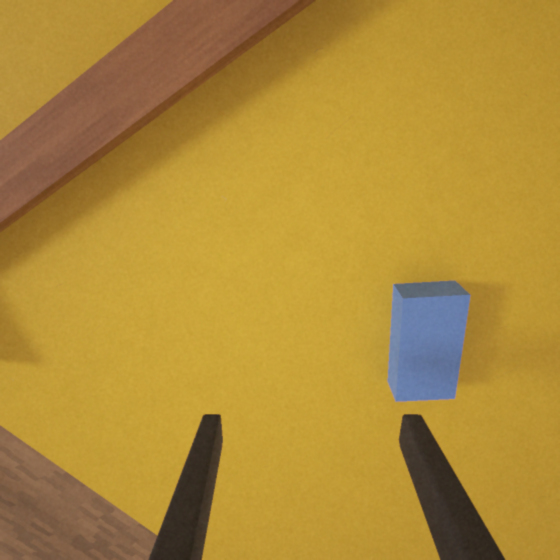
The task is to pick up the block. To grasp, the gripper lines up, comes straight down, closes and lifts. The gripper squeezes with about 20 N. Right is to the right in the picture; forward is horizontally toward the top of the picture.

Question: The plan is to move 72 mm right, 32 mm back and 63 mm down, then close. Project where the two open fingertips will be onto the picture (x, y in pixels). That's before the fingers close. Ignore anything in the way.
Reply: (377, 385) and (494, 385)

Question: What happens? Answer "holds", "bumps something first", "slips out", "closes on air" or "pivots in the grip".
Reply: holds

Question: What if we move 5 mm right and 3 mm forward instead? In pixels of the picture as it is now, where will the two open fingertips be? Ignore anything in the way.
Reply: (236, 420) and (416, 420)

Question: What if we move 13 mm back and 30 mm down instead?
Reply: (233, 399) and (376, 399)

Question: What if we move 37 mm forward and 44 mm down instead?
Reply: (231, 279) and (381, 279)

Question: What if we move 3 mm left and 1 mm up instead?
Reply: (212, 430) and (392, 430)
